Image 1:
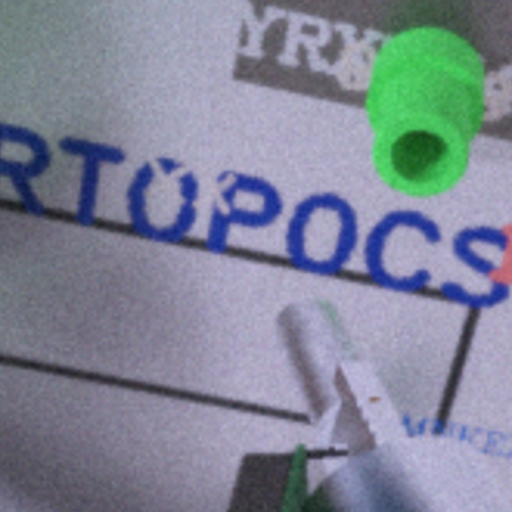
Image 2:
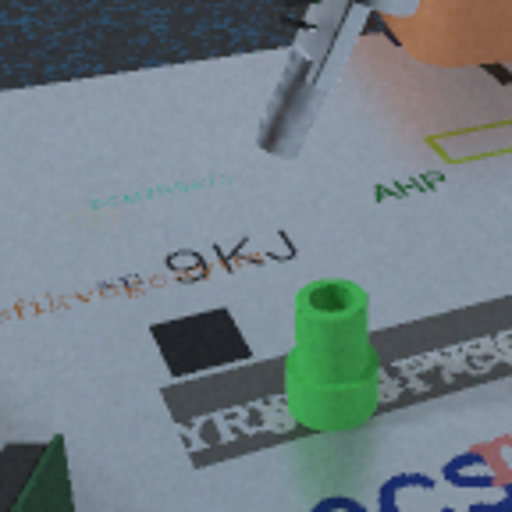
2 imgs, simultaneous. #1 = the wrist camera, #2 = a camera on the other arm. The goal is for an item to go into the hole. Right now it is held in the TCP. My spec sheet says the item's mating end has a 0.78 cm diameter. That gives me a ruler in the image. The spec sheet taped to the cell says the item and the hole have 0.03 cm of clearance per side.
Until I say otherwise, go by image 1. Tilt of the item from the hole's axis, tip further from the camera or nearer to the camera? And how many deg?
Nearer, 5°

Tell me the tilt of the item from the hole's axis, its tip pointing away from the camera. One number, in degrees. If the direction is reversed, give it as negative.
-5

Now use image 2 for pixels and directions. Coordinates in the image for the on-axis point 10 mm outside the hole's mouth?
[331, 253]

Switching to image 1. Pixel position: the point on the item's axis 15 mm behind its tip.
[345, 409]

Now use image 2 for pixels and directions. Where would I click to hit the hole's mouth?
[331, 298]

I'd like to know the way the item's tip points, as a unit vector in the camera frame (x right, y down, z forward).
[-0.44, 0.84, 0.33]

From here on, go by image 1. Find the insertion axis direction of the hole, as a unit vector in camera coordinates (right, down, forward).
[0.01, -0.50, 0.87]

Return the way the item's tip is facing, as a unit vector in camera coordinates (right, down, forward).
[-0.39, -0.58, 0.72]

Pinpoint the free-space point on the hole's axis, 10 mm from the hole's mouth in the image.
[417, 192]

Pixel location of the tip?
[304, 321]

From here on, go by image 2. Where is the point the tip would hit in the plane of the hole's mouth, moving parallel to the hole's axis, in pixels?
[282, 327]

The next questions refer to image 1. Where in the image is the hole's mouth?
[420, 156]

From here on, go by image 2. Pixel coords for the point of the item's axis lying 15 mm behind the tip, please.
[312, 66]

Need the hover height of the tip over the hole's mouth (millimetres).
36.7 mm

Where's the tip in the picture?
[275, 147]

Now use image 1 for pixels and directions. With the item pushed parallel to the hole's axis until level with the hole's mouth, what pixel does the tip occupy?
[335, 168]

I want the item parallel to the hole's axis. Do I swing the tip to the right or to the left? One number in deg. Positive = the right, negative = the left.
25

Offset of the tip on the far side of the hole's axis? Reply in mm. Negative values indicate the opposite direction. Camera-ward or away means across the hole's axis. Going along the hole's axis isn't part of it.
3.9

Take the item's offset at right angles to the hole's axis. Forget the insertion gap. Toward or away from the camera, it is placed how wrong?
Too far away from the camera

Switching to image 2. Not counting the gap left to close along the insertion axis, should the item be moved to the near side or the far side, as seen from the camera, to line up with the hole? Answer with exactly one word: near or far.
far

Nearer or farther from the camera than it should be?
nearer

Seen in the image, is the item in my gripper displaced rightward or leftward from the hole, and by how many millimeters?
Leftward, 8.9 mm
